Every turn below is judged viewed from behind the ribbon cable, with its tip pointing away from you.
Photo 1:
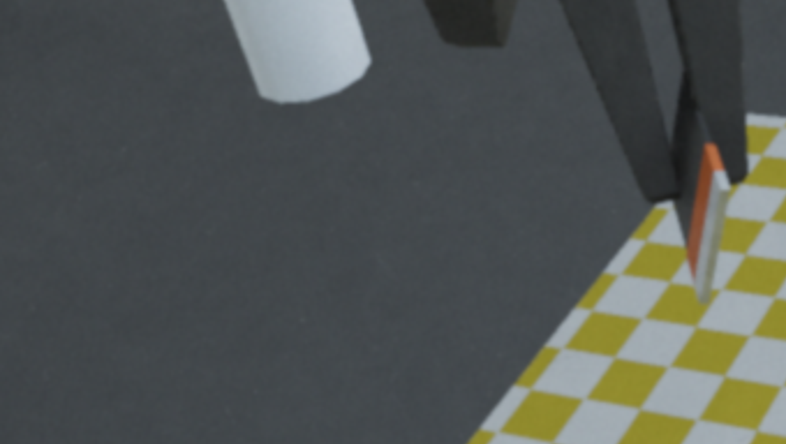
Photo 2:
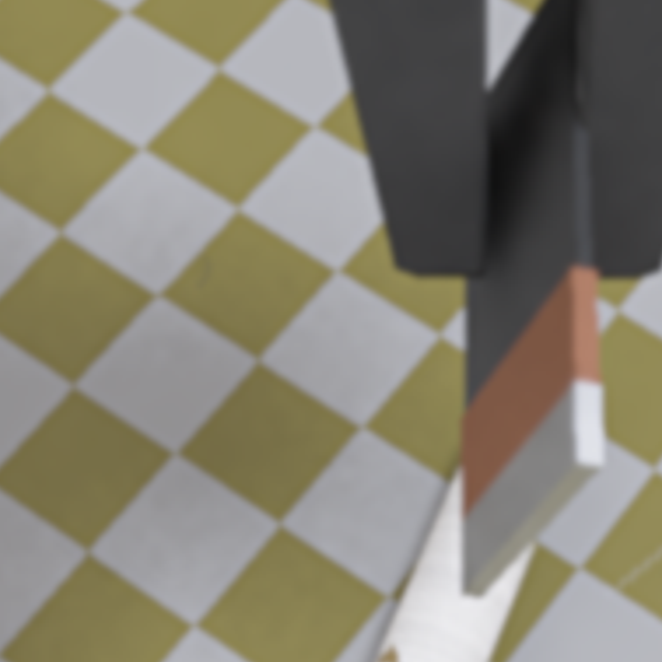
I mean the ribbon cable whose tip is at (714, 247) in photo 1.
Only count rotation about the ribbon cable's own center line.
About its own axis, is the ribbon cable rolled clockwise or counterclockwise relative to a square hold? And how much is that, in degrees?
Counterclockwise, 18.5°
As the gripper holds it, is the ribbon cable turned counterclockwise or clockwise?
Counterclockwise
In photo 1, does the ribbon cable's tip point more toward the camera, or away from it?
Toward
